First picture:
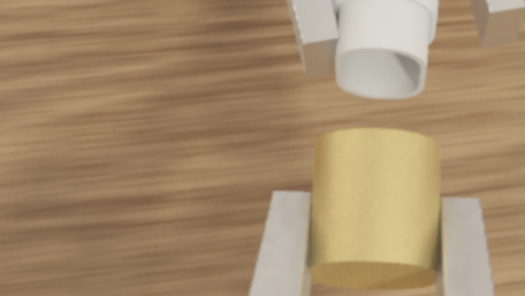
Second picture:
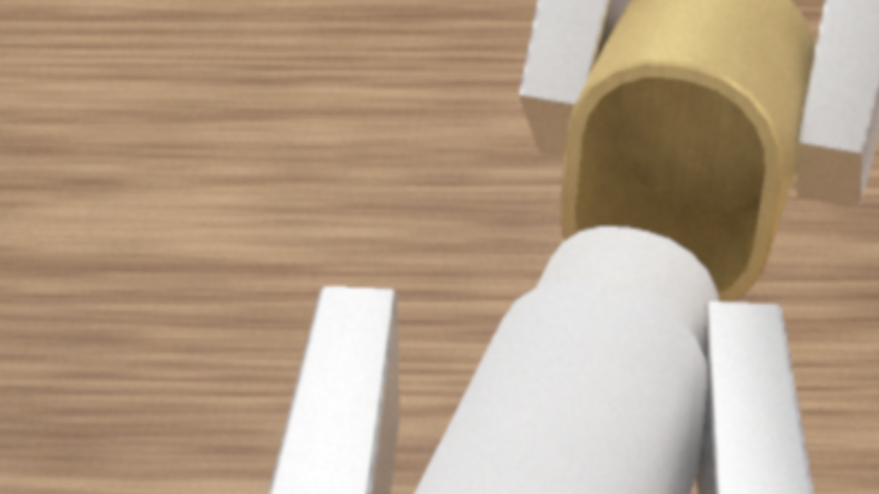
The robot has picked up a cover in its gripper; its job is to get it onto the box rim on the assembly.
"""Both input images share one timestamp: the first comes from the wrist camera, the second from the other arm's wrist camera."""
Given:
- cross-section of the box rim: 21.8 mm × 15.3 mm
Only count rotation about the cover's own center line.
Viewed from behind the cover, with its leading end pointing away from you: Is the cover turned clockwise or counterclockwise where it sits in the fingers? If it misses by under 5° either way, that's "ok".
ok

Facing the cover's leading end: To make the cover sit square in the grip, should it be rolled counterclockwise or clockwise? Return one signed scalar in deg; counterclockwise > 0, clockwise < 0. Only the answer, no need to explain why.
2

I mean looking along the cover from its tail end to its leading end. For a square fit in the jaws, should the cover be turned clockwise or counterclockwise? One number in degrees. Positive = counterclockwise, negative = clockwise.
-2
